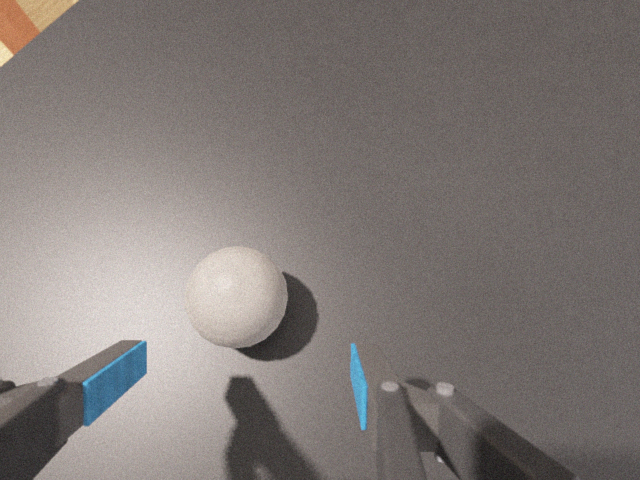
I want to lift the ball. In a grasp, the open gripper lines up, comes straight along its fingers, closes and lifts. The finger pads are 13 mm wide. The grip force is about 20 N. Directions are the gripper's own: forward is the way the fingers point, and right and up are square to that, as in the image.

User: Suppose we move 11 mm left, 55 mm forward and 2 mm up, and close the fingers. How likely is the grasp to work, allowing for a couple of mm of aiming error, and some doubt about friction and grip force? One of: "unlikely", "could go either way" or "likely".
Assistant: likely
